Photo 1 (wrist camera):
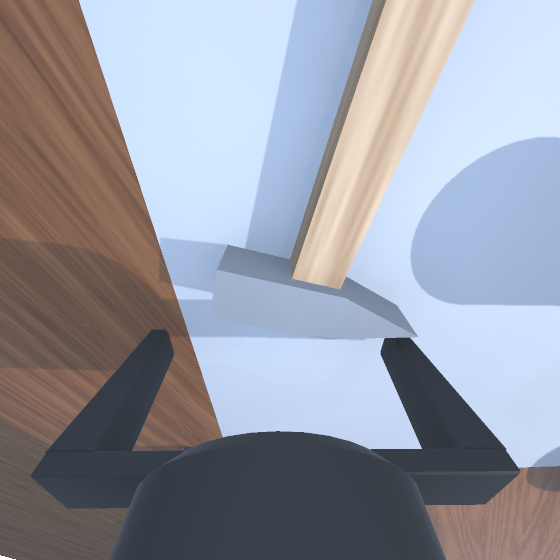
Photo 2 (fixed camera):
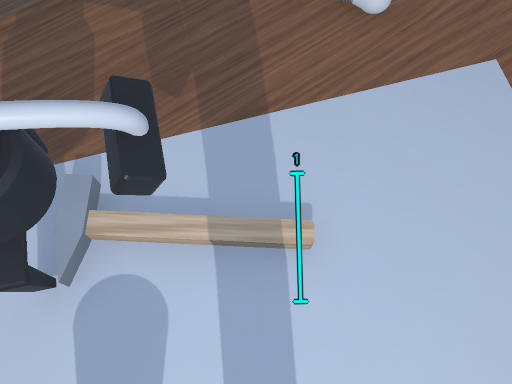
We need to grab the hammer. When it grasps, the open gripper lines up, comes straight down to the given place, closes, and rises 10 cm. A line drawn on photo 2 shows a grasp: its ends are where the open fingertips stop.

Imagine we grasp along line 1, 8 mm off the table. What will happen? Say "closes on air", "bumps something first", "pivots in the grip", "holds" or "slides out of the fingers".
pivots in the grip
